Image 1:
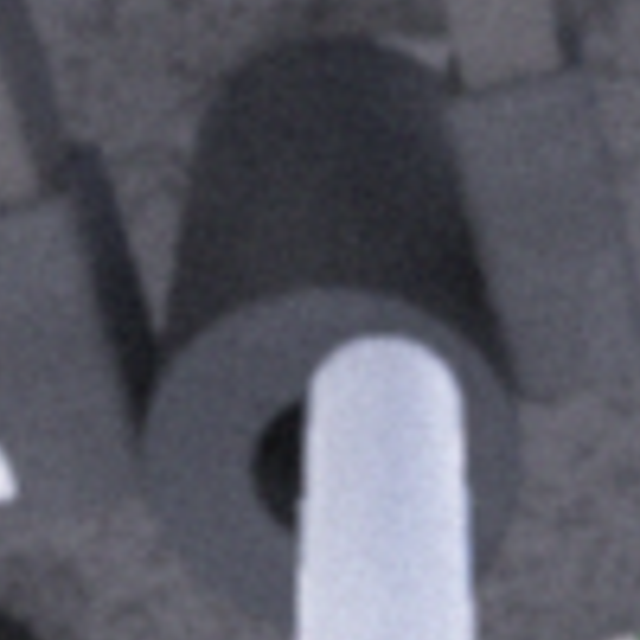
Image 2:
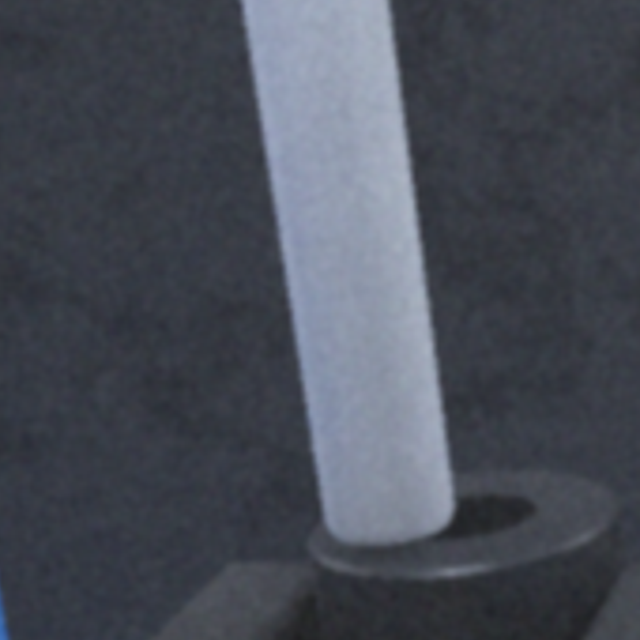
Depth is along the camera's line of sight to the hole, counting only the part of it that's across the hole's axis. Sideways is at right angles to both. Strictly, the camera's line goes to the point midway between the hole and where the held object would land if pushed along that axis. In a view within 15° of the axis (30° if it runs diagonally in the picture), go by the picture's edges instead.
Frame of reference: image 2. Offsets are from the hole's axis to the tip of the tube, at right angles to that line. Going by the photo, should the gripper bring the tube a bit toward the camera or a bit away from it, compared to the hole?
A bit away from the camera, 1.8 mm.

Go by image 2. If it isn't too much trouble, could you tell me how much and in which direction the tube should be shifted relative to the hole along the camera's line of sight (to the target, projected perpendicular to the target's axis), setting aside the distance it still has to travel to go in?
1.8 mm away from the camera

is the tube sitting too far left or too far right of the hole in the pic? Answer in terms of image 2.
too far left

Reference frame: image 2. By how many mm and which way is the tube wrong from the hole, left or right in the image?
5.9 mm left

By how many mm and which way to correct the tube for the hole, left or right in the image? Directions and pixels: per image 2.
5.9 mm right
